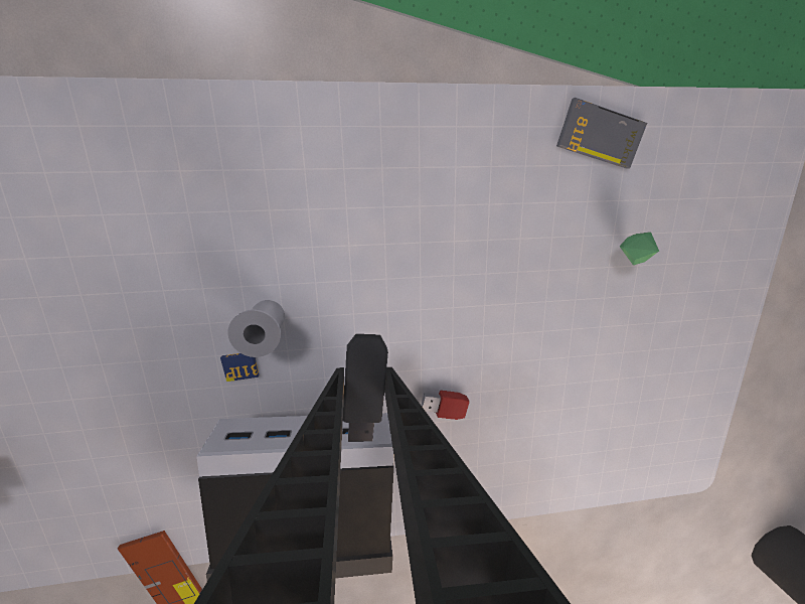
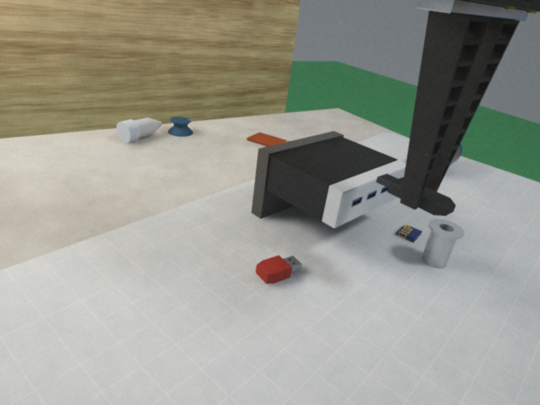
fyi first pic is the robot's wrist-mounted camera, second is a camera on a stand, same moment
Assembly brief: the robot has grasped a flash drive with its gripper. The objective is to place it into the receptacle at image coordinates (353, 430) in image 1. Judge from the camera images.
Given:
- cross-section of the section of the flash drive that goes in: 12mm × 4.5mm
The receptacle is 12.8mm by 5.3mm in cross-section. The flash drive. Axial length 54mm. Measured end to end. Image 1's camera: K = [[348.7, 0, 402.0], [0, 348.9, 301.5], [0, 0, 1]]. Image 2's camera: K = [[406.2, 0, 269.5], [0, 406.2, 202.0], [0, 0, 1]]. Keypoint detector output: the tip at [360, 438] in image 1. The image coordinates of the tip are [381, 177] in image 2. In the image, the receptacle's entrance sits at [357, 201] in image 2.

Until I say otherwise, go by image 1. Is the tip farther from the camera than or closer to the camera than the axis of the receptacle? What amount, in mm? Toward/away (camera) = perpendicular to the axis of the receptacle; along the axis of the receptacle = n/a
28.3 mm closer
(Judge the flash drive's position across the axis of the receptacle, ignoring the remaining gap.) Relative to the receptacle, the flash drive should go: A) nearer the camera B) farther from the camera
B
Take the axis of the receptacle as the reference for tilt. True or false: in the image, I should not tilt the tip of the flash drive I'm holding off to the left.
True
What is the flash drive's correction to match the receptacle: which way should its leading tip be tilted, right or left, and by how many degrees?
Right, 2.9 degrees
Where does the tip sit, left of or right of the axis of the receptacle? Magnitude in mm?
3.6 mm right
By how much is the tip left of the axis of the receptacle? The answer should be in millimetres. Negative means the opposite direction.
-3.6
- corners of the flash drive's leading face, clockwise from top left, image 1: [348, 436], [372, 435], [372, 441], [347, 442]
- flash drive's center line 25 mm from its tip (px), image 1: [363, 393]
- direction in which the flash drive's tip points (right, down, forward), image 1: [-0.10, 0.96, 0.27]
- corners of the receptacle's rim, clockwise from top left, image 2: [353, 200], [362, 196], [360, 202], [351, 206]
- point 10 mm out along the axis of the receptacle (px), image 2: [367, 207]
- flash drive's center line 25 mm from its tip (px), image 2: [411, 191]
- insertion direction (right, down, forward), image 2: [-0.69, -0.42, 0.59]
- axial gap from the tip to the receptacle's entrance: 16.1 mm
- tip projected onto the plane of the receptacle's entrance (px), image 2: [363, 169]
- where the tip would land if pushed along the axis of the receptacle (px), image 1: [359, 466]
